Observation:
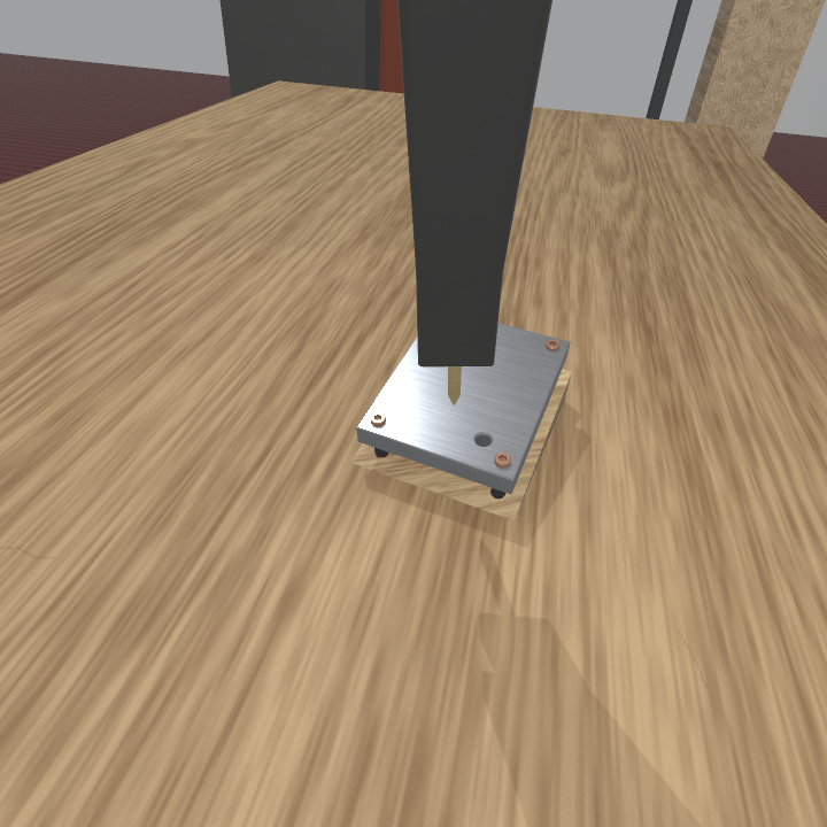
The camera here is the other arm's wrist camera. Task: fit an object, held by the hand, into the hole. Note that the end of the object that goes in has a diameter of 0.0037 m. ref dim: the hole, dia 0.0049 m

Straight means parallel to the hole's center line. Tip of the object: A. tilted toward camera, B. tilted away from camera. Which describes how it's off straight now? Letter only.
B
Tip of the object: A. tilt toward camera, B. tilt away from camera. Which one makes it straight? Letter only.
A
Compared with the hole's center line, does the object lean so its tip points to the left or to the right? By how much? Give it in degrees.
0°
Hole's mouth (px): [483, 439]
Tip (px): [453, 404]
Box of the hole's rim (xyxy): [475, 433, 490, 445]
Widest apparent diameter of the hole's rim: 15 px
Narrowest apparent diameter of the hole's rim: 12 px
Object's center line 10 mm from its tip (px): [454, 385]
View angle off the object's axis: 33°
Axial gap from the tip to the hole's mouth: 15.8 mm
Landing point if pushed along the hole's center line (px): [452, 437]
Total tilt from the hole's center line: 9°
